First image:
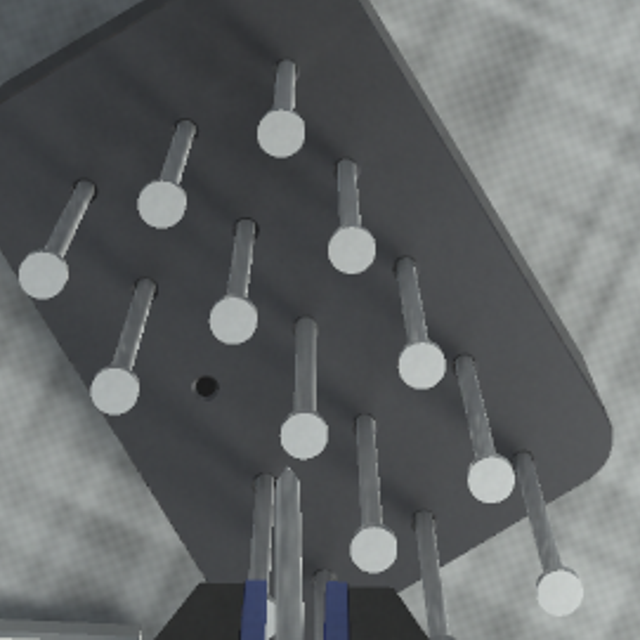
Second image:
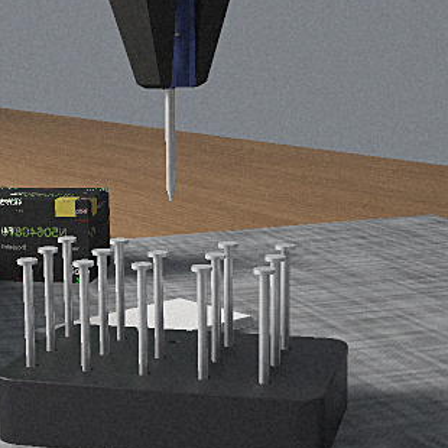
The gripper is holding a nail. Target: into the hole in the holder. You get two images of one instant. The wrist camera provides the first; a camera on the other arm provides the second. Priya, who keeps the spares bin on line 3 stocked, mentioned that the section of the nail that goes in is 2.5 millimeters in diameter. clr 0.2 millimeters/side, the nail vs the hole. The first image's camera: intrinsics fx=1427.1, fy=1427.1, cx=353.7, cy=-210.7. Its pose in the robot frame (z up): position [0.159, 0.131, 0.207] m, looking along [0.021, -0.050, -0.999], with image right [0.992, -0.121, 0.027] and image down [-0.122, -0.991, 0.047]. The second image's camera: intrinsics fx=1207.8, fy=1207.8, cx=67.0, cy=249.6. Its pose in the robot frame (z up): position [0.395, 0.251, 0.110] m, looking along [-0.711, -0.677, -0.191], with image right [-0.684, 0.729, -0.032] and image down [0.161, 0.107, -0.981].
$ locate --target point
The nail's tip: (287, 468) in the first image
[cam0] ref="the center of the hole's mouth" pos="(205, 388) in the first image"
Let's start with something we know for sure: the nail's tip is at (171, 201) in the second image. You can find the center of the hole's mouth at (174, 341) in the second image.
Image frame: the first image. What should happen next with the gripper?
Swing the nail's back end 2.1° further from the camera, pivoting on its tip. Shift the nail 10.6 mm to the left and 13.0 mm further from the camera. Then guide it straight in.
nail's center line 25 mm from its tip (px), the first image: (288, 607)
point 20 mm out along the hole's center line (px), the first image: (192, 465)
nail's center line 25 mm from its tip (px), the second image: (170, 106)
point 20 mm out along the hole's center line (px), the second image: (173, 273)
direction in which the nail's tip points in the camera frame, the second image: [0.03, 0.97, 0.23]
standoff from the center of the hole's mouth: 43.1 mm
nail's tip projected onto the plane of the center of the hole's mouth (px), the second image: (173, 358)
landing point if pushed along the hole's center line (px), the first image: (293, 301)
